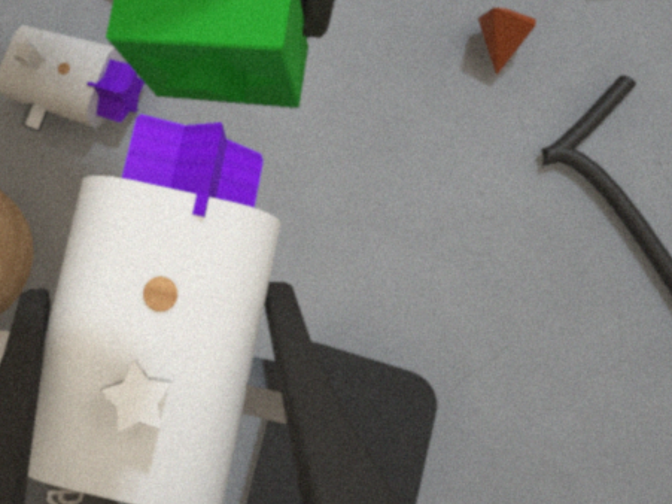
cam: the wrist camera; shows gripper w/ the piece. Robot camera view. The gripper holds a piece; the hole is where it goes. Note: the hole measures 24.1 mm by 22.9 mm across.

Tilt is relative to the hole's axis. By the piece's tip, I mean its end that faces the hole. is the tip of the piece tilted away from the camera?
yes
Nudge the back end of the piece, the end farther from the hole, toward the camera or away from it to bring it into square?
Away from it
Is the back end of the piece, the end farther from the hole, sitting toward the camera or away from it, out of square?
Toward the camera
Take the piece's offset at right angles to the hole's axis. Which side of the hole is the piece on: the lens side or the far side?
the lens side
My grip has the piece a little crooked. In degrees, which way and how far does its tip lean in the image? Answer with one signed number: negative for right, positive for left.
-2°
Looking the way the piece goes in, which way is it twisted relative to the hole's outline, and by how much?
Clockwise, 17°
